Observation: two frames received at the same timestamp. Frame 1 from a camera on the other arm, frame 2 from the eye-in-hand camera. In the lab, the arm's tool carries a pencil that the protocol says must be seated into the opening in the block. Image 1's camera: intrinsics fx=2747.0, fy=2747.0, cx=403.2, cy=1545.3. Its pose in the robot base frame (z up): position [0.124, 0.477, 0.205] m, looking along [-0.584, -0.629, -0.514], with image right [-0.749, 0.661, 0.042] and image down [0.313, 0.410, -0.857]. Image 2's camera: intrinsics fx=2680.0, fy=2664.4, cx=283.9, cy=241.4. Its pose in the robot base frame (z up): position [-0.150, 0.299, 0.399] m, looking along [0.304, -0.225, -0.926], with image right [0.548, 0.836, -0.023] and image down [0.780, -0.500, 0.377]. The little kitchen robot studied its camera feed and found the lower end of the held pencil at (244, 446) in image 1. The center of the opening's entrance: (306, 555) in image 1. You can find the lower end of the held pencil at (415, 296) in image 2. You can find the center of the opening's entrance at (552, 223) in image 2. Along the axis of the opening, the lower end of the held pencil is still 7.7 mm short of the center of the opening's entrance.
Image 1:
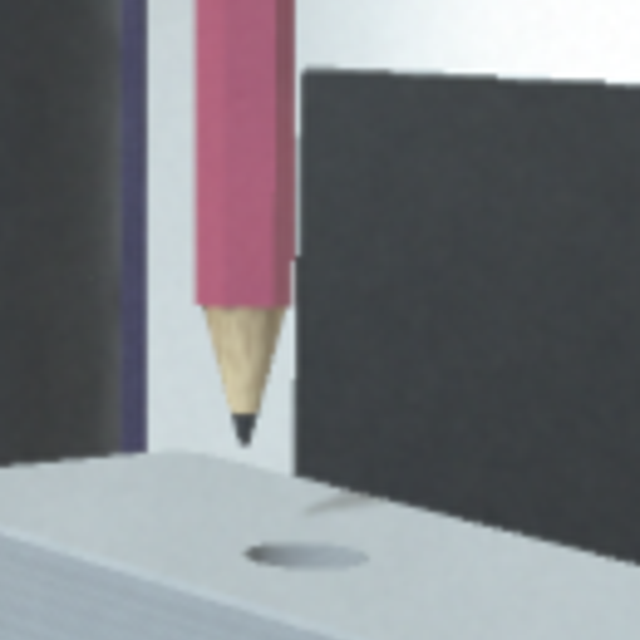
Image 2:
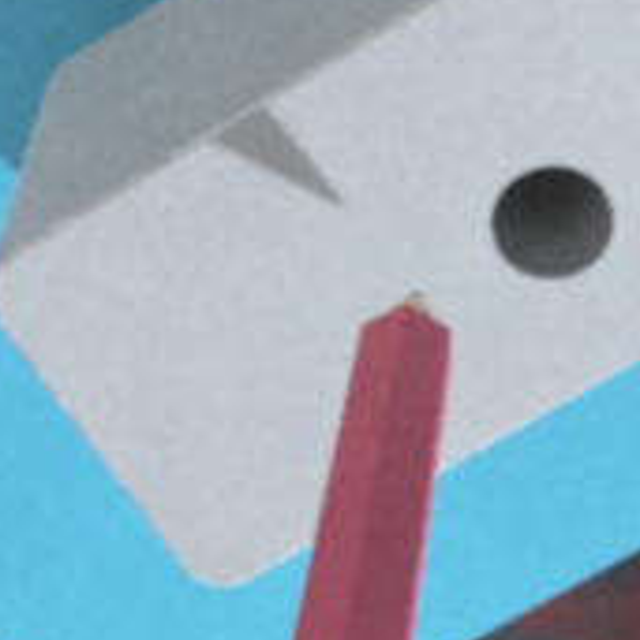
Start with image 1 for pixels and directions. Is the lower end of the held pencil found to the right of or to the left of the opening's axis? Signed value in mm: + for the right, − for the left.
-6.3
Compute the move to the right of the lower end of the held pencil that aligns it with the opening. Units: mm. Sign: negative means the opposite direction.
6.3
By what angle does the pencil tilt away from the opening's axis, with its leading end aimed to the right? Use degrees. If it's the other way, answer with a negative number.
0.7
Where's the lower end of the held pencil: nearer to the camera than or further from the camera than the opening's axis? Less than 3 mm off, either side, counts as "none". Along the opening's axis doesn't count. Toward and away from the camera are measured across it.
further
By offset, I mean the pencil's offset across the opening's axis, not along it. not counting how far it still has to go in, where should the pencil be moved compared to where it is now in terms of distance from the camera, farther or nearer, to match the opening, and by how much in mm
nearer, 13.2 mm
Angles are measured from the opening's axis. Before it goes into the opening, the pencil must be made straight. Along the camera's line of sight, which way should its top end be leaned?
Toward the camera
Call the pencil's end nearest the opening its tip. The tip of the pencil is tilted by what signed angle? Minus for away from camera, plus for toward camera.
+5.3°
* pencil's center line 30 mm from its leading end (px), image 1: (244, 107)
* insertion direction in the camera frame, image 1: [-0.04, 0.86, 0.51]
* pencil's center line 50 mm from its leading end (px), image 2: (371, 539)
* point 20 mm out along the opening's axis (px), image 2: (567, 302)
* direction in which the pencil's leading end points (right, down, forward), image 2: [0.12, -0.38, 0.92]
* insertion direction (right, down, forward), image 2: [0.02, -0.38, 0.93]
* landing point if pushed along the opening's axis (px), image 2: (413, 266)
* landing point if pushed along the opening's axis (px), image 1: (243, 526)
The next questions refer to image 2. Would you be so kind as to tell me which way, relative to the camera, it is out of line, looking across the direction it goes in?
Away from the camera
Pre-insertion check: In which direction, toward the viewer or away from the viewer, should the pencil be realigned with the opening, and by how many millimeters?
Toward the viewer, 2.9 mm
